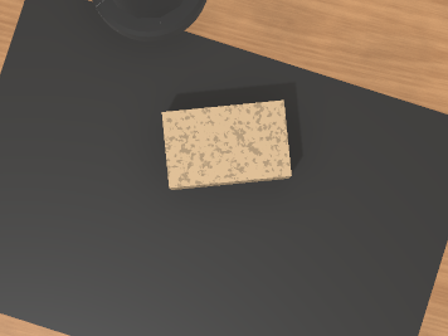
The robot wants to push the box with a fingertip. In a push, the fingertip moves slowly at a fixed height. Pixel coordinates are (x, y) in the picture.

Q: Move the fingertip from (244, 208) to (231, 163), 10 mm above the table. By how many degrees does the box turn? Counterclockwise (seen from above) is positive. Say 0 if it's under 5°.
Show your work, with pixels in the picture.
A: In the picture, it goes mostly up.
The center of mass is at (226, 145).
The push's line passes through the center of mass.
Pushing up, through the center of mass, slides it with almost no turn.
Answer: 0
